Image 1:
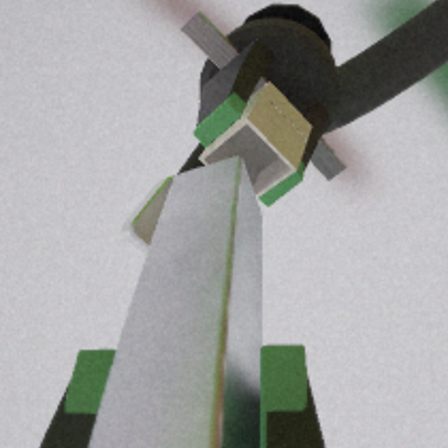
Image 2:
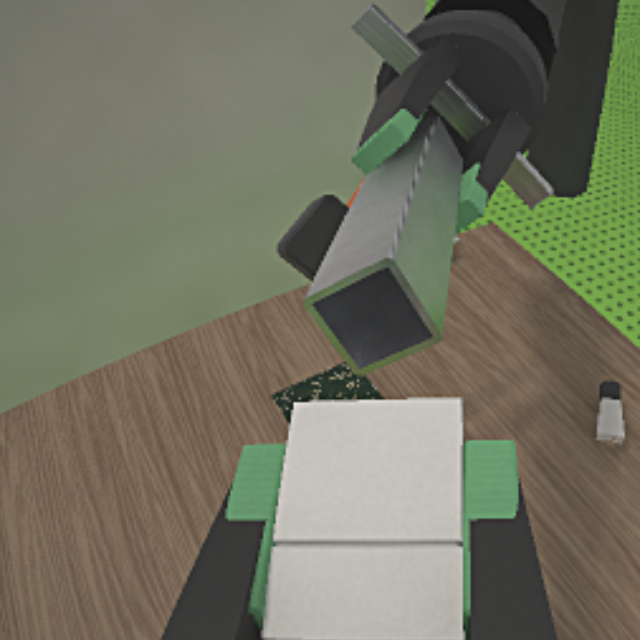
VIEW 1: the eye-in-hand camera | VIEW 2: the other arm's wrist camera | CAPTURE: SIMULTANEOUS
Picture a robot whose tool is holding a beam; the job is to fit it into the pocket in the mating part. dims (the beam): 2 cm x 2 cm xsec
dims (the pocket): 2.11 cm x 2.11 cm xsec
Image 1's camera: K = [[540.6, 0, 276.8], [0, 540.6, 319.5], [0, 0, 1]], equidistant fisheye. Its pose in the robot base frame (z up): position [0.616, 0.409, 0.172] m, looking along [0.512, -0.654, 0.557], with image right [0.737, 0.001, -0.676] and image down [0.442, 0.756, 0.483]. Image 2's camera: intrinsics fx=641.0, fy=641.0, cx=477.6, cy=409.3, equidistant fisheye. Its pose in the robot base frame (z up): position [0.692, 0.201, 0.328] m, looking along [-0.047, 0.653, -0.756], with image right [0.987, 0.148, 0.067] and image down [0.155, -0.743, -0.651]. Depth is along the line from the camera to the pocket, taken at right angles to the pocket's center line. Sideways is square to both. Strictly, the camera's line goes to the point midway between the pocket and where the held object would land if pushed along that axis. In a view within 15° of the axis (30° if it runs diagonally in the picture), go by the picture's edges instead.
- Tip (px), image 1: [218, 196]
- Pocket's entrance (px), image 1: [247, 164]
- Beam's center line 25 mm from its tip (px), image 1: [211, 240]
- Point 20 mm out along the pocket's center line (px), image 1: [230, 196]
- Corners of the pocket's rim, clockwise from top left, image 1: [203, 159], [247, 123], [291, 169], [247, 201]
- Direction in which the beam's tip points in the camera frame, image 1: [-0.03, -0.61, 0.79]
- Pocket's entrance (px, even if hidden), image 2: [386, 444]
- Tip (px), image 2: [372, 320]
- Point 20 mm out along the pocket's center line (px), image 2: [393, 345]
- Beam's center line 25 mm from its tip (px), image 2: [390, 260]
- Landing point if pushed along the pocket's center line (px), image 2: [358, 457]
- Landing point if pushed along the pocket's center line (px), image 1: [244, 147]

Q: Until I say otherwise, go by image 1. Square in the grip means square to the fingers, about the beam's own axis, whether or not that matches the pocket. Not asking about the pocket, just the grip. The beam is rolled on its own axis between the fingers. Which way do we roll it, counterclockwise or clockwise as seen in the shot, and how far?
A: Clockwise, 15°

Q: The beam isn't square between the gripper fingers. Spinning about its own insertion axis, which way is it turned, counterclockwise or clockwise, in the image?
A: counterclockwise

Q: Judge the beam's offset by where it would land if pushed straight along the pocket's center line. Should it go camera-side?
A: No.

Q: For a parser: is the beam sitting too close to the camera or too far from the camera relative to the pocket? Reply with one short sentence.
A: It is too close to the camera.

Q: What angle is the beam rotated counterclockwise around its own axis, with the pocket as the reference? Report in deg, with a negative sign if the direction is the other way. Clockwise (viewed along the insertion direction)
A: -26

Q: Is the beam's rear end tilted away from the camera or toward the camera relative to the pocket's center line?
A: Toward

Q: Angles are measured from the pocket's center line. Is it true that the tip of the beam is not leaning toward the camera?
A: Yes

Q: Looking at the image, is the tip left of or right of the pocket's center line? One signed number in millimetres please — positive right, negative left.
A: -3.3

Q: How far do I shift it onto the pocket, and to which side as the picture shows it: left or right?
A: 3.3 mm to the right

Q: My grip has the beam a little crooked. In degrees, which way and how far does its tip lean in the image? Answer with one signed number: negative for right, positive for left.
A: 8°

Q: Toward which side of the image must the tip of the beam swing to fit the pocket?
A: Right
